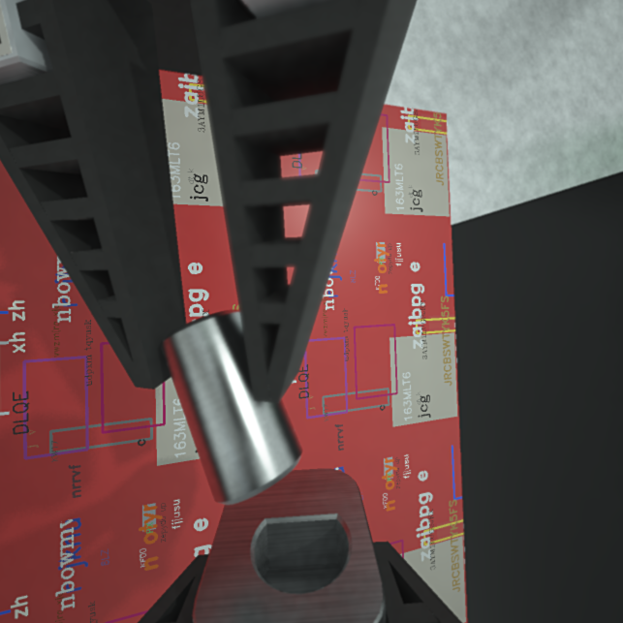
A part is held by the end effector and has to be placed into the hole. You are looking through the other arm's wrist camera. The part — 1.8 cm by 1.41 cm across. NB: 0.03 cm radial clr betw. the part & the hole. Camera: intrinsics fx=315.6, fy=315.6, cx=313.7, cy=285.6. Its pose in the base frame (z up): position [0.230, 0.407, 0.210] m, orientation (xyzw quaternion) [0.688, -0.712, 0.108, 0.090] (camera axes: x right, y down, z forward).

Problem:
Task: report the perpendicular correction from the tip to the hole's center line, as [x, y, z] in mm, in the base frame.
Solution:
[0.1, -6.9, 1.1]

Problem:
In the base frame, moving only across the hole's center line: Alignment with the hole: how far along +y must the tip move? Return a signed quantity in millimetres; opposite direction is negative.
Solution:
-6.9

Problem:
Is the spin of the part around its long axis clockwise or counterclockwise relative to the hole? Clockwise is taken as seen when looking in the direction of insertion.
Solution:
clockwise

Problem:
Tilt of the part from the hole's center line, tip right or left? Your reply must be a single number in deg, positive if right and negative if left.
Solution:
20

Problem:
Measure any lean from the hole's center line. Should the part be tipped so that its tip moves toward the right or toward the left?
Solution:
Its tip should move toward the left.

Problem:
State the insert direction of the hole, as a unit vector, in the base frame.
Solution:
[-0.99, -0.03, -0.10]

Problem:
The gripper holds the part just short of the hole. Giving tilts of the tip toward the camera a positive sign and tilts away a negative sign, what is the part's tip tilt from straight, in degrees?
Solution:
+20°

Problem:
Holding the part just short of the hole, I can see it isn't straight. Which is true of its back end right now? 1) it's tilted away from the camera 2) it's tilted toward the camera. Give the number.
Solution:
1

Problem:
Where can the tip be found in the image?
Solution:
(262, 477)

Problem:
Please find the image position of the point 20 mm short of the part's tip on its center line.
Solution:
(224, 378)

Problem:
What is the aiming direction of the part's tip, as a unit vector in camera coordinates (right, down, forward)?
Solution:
[0.42, 0.89, -0.19]

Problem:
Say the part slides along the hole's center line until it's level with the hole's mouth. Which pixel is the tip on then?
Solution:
(266, 546)
